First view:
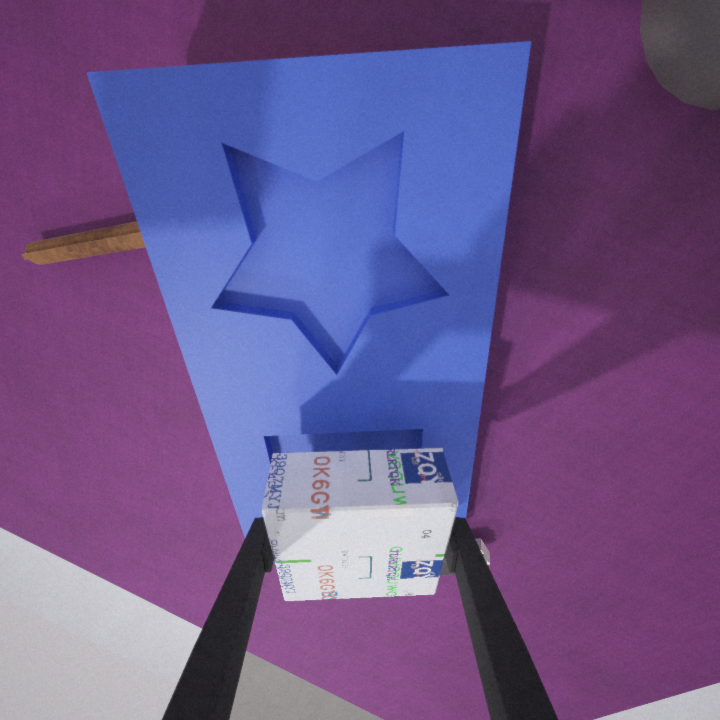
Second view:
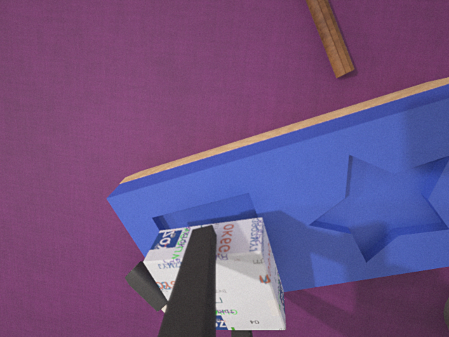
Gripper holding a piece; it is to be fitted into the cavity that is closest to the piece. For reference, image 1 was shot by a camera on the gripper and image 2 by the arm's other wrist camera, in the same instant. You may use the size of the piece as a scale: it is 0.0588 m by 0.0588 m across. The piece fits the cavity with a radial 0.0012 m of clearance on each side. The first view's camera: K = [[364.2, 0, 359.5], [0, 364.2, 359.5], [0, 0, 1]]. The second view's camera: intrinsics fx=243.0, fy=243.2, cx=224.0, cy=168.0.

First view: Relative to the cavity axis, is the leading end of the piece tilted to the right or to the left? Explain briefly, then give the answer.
Leading end at (358, 500)
20 mm back along its center line: (360, 550)
If it were straight, that would be at (358, 548)
The difference has a component of 2.2 px to the right
At about 2.88 px/mm, that's 2.2 / 2.88 = 0.8 mm
Its back end leans asin(0.8 / 20) = 2° that way, so its leading end points to the left
Answer: Left
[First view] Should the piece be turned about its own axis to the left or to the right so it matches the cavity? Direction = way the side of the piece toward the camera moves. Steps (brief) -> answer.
Across its leading end, its midline runs from (285, 502) to (430, 497)
Matched to the cavity, that would run from (285, 505) to (430, 495)
So it's rolled about 3° to the right
Answer: Left
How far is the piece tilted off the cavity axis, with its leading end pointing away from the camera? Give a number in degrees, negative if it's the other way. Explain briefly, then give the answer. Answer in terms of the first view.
Leading end at (358, 500)
20 mm back along its center line: (360, 550)
If it were straight, that would be at (358, 548)
The difference has a component of 2.8 px further from the camera
At about 1.75 px/mm, that's 2.8 / 1.75 = 1.6 mm
Its back end leans asin(1.6 / 20) = 5° that way, so its leading end points nearer to the camera
Answer: -5
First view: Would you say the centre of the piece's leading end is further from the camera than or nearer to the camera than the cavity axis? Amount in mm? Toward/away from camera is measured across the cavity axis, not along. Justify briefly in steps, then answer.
The first view: leading end at (358, 500), cavity at (348, 487)
The second view: leading end at (224, 261), cavity at (216, 244)
Let g be the gap along the axis, d the offset away from the first view's camera, and s the offset to the right in the first view
s ≈ 4.1 mm
In the first view it looks 4.5 mm out along the axis: 0.76 g + 0.65 d - 0.01 s = 4.5
In the second view it looks 5.9 mm across the axis (right is positive): -0.92 d + 0.4 s = 5.9
Solving: g = 9.9 mm, d = -4.6 mm
Answer: 4.6 mm nearer
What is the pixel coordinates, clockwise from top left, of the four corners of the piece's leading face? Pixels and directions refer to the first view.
(275, 453), (439, 448), (423, 537), (292, 542)
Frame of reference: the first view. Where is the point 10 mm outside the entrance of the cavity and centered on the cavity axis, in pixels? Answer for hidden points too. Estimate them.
(347, 507)
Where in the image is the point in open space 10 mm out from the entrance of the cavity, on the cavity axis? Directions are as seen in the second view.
(214, 257)
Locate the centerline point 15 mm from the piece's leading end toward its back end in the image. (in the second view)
(219, 284)
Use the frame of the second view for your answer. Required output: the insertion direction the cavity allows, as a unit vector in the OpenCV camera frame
[0.09, -0.44, 0.89]
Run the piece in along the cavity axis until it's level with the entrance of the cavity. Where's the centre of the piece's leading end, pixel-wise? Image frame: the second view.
(225, 248)
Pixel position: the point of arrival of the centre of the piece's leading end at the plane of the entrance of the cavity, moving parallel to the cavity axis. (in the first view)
(358, 480)
